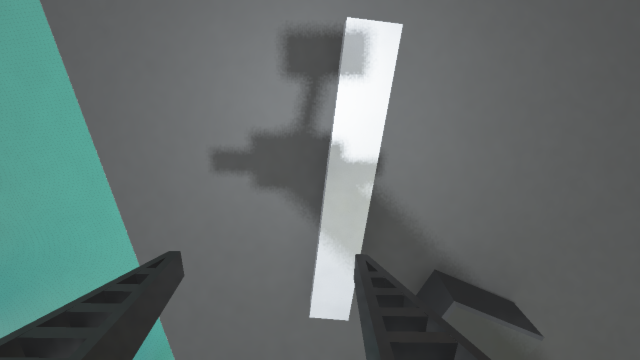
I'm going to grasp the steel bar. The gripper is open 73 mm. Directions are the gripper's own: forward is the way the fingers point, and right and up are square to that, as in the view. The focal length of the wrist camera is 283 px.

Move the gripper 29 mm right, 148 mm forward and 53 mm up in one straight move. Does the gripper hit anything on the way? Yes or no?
Yes

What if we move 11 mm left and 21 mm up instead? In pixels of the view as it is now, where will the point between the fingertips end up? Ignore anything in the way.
(238, 220)

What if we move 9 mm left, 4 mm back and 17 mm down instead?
(247, 304)

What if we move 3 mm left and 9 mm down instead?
(263, 282)

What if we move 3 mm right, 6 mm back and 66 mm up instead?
(266, 108)
